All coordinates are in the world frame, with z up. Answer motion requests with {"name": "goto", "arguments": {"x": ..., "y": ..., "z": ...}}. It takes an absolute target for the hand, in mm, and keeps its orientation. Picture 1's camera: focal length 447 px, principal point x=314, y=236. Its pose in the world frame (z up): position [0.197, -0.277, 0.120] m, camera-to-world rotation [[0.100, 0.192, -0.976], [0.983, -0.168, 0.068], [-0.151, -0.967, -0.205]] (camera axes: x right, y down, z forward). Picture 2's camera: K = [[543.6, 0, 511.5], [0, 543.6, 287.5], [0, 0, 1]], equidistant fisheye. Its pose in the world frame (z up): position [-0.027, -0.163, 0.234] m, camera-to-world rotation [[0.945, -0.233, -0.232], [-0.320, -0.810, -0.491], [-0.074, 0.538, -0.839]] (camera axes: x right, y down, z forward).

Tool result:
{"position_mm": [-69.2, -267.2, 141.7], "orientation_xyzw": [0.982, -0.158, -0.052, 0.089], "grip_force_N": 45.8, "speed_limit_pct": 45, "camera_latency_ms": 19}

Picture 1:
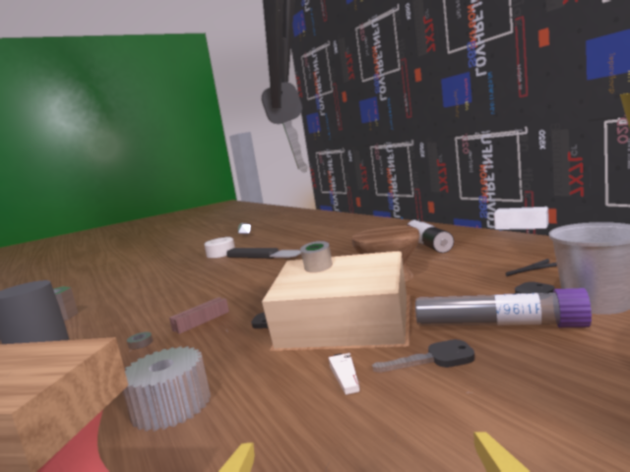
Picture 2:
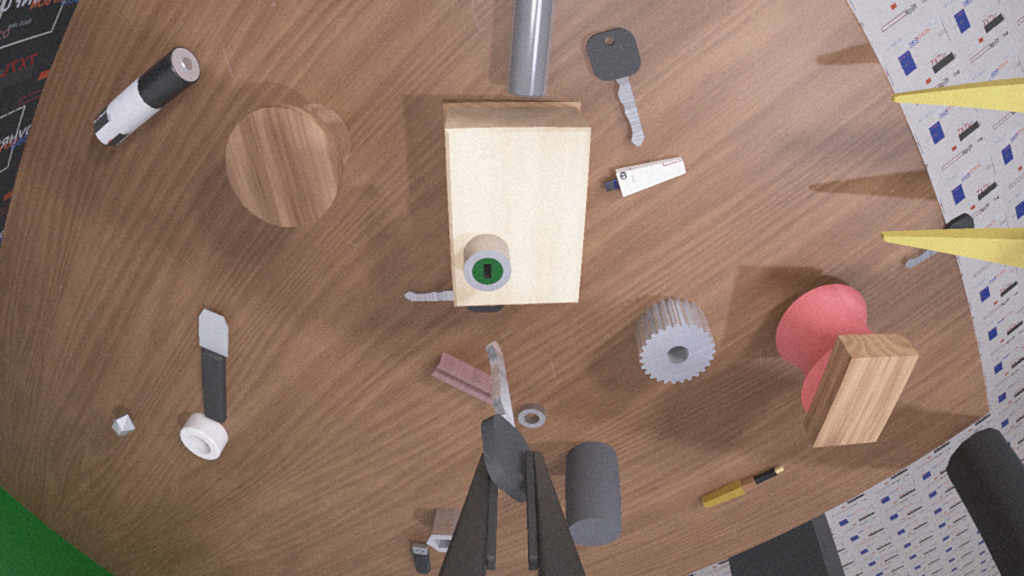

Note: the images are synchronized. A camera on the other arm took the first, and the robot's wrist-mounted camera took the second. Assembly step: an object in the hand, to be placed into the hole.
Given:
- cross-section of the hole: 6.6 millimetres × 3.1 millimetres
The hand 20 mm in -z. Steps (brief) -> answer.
Now at [-69.2, -267.2, 141.7]
Move by [0.0, 0.0, -20.0]
x: -69.2 + 0.0 = -69.2
y: -267.2 + 0.0 = -267.2
z: 141.7 - 20.0 = 121.7
=> {"name": "goto", "arguments": {"x": -69.2, "y": -267.2, "z": 121.7}}
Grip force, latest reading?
45.8 N
